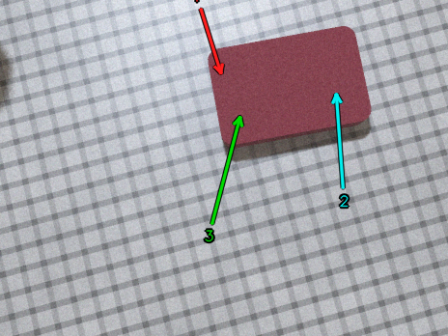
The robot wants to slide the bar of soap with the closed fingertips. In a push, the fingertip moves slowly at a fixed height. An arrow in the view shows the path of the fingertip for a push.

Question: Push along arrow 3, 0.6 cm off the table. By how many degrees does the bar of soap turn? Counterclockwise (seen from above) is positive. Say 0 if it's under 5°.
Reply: -21
